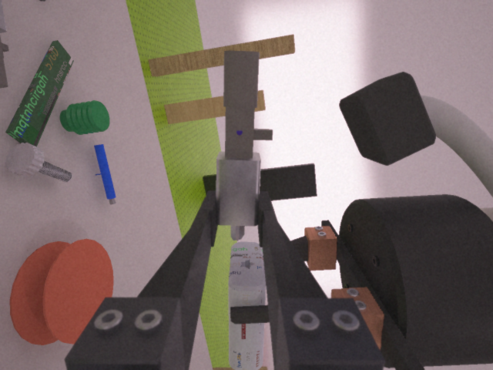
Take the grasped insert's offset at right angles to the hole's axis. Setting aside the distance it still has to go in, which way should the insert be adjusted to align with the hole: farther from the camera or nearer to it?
Nearer

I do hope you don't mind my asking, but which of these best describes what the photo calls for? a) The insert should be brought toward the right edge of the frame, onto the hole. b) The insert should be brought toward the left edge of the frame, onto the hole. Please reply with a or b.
a

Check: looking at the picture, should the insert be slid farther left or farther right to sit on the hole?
Farther right
